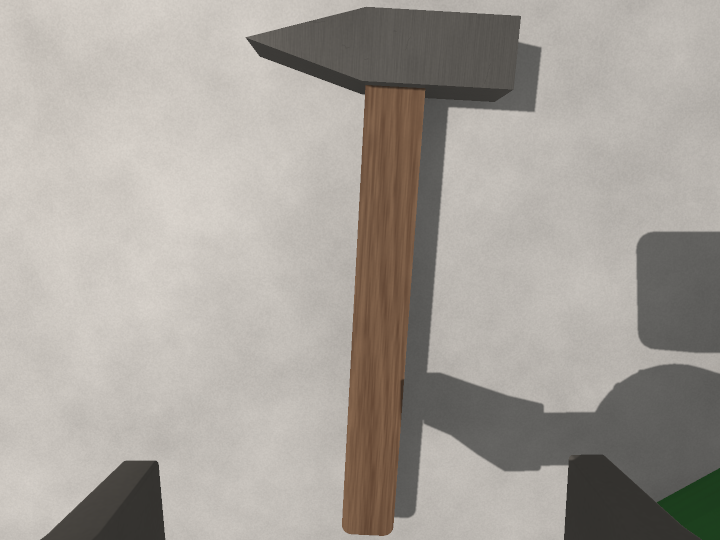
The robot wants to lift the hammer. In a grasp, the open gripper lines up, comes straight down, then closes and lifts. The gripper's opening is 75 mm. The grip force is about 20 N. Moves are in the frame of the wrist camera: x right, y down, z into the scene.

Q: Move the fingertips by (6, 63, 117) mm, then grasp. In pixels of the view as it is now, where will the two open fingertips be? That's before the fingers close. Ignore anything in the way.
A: (288, 522) and (463, 520)

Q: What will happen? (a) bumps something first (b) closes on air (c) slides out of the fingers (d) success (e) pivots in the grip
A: e

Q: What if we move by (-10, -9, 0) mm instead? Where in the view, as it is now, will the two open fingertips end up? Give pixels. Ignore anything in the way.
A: (108, 465) and (511, 460)
